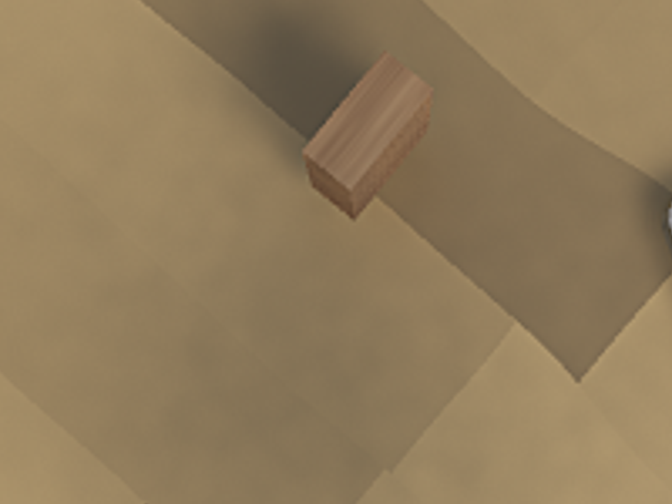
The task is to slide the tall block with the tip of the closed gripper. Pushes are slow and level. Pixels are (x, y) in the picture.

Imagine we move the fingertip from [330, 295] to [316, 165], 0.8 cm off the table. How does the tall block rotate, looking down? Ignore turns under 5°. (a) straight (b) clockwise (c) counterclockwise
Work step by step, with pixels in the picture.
In the picture, it goes mostly up.
The center of mass is at [368, 140]. Projected to the push's height, it's at [369, 154].
The push's line passes left of the center of mass.
Pushing up, left of the center of mass, turns it clockwise.
Answer: b
